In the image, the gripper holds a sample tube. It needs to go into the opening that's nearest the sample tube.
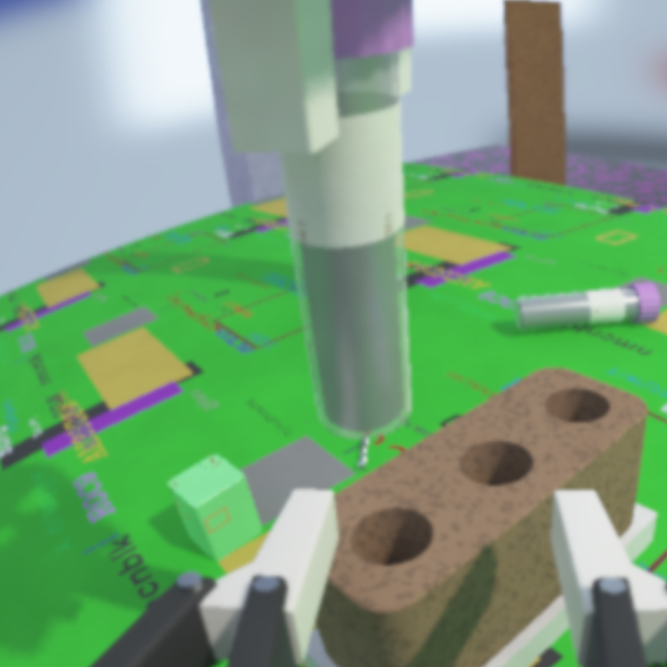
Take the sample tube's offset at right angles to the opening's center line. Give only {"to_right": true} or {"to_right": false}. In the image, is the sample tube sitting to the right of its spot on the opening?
{"to_right": false}
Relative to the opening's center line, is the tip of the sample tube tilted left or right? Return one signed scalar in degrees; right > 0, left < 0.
-3
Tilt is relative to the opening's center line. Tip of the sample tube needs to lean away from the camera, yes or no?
No
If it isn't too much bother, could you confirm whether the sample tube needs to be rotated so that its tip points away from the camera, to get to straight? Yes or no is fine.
No
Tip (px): (364, 410)
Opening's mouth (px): (391, 535)
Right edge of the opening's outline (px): (433, 527)
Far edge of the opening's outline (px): (386, 508)
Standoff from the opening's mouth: 39 mm
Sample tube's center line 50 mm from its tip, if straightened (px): (331, 194)
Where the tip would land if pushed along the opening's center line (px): (386, 533)
